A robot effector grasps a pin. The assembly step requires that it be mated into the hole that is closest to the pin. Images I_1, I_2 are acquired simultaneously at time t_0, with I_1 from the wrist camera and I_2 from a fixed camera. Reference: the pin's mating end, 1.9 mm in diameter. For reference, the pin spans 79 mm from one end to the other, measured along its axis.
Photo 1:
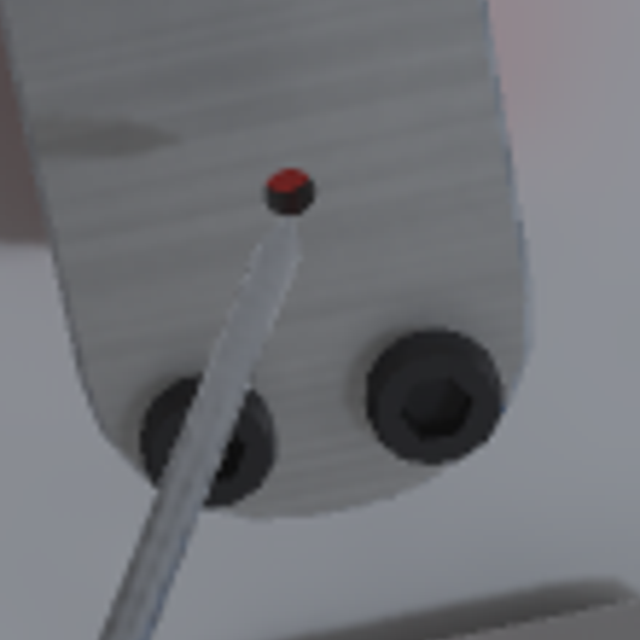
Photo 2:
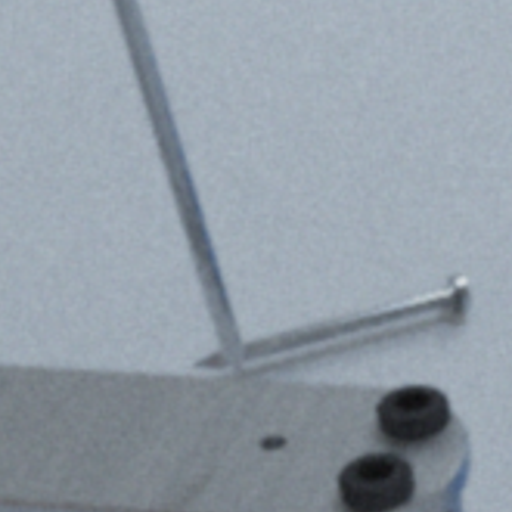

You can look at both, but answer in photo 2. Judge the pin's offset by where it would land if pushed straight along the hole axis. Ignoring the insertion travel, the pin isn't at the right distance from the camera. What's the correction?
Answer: Bring it closer to the camera.

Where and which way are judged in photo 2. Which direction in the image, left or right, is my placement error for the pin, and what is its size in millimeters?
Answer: Left, 1.8 mm

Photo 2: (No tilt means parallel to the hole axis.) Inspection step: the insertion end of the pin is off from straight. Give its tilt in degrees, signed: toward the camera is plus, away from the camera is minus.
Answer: -15°

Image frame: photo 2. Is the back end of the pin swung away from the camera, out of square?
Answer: No

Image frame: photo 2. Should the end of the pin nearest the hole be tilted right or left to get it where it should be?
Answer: left

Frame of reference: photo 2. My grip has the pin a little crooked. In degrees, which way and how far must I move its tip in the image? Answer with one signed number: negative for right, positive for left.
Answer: 5°

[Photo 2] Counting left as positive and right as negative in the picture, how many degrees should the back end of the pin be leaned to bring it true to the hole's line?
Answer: -5°
